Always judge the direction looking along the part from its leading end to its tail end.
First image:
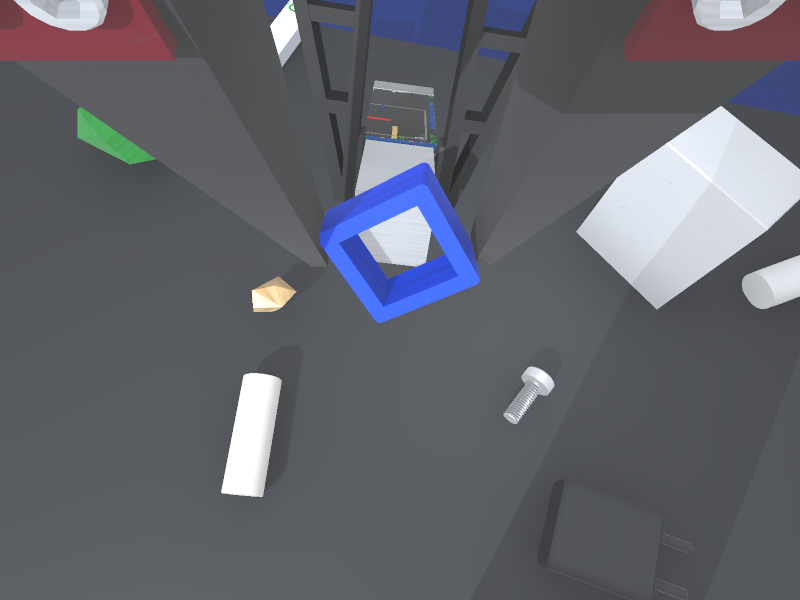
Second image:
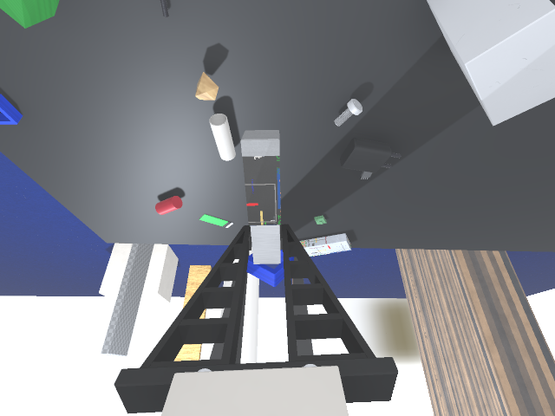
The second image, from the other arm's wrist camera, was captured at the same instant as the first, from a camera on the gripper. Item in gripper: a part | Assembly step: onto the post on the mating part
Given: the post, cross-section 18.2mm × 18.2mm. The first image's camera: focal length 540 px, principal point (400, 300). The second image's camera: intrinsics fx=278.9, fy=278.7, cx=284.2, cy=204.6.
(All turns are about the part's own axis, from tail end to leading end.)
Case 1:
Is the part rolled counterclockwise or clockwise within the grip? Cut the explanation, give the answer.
Clockwise
